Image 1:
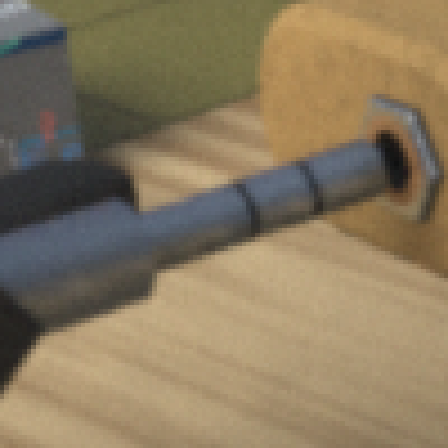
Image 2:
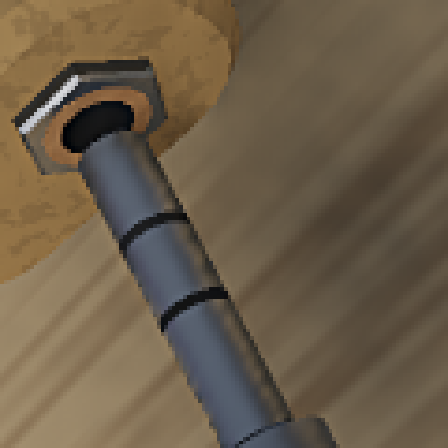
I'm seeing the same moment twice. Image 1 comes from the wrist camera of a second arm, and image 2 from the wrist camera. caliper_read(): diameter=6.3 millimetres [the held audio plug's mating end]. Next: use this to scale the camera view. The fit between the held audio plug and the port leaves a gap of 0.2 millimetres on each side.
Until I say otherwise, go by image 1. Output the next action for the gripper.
It's lined up and straight, so push it straight in.
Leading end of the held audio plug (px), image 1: [376, 165]
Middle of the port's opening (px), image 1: [392, 160]
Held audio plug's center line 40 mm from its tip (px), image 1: [40, 280]
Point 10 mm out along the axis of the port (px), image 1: [313, 186]
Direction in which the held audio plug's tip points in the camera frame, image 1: [0.86, -0.25, 0.44]
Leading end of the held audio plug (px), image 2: [108, 146]
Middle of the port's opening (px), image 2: [98, 127]
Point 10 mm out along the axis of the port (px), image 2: [148, 223]
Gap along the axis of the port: 2.1 mm
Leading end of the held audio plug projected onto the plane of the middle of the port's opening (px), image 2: [97, 126]
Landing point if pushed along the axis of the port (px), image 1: [392, 160]
